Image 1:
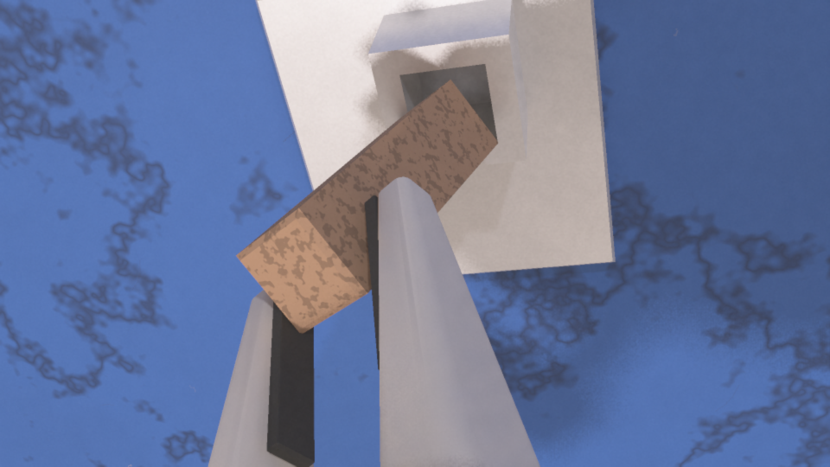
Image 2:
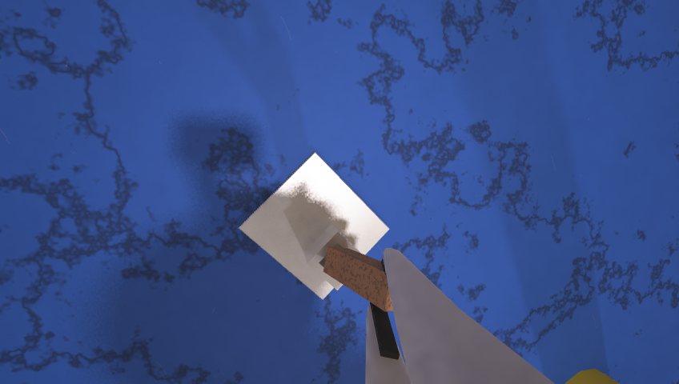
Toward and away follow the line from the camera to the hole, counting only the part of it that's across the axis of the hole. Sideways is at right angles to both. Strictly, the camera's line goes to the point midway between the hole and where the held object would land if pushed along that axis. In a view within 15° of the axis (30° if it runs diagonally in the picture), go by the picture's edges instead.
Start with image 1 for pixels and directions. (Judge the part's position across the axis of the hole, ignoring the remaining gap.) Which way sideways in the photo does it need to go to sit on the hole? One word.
left

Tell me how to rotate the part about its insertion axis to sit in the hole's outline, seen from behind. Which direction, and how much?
Clockwise, 32 degrees

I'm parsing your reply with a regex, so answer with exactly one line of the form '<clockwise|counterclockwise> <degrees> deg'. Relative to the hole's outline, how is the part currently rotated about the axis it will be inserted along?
counterclockwise 32 deg

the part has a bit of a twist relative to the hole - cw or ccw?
ccw

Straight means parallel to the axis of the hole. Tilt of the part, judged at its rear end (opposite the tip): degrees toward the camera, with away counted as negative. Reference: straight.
3°

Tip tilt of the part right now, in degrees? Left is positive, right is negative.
-17°

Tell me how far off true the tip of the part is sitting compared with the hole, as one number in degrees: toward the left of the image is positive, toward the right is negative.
-17°

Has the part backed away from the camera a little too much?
Yes
